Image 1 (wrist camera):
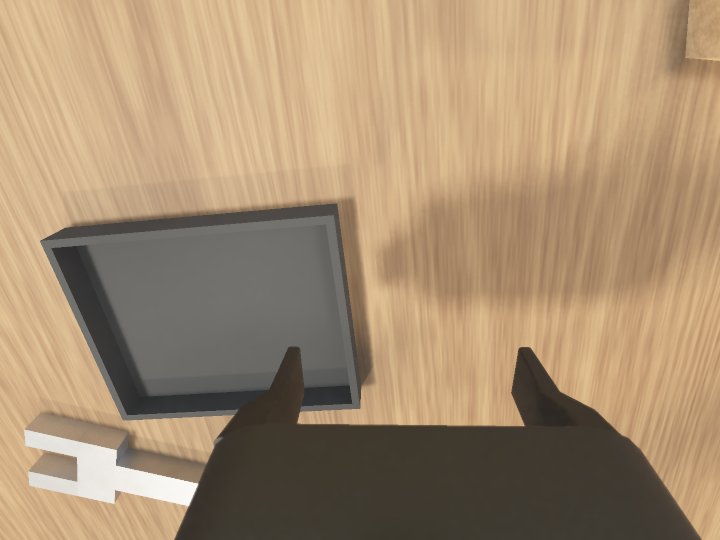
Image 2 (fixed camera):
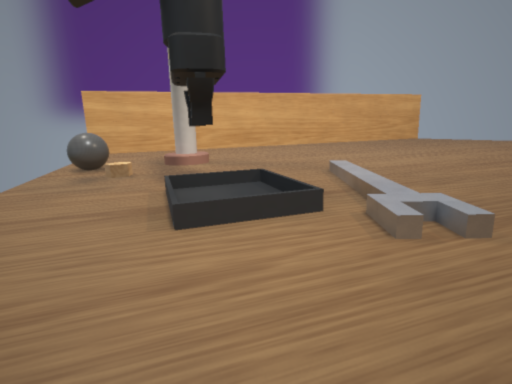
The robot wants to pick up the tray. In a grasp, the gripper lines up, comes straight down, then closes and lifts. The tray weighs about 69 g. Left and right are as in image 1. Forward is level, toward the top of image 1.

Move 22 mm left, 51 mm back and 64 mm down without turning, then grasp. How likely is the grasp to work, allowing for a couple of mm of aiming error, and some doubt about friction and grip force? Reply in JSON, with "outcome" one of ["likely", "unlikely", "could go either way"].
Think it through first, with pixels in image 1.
Open fingertips: (287, 368) and (427, 368)
Their height above the table: 7 mm
Way in: clear.
The fingers overlap it by 11 mm from their tips.
Width at the pads: 5 mm
Once gripped, the pads press on it head-on.
Weight: about 69 g
Center of mass: (222, 318), 78 mm horizontally from the middle of where it's gripped
The pads can hold that.
Answer: {"outcome": "likely"}

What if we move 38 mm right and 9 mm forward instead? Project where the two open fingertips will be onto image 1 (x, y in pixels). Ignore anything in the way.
(403, 352) and (626, 353)

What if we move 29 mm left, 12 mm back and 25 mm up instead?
(208, 445) and (442, 448)
